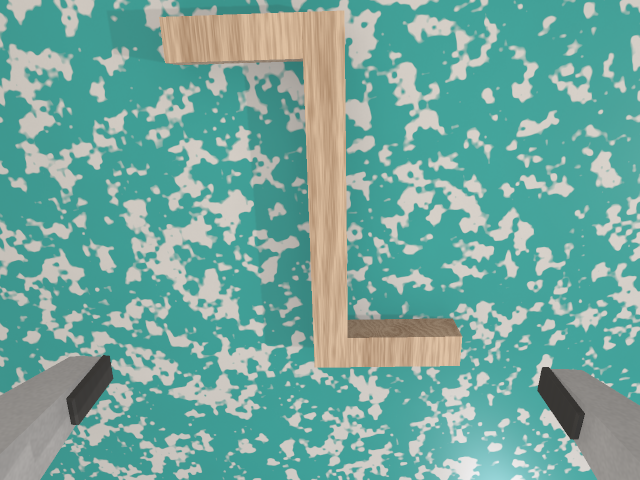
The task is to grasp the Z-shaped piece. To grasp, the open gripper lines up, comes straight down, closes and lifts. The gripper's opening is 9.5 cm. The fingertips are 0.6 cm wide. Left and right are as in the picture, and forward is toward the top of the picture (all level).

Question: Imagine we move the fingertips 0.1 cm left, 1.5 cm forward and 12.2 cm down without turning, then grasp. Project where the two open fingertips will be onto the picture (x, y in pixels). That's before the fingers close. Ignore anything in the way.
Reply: (224, 186) and (426, 191)

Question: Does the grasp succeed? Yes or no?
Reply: Yes

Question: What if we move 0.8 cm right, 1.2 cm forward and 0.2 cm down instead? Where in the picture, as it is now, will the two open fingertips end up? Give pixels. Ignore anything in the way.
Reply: (143, 317) and (579, 328)
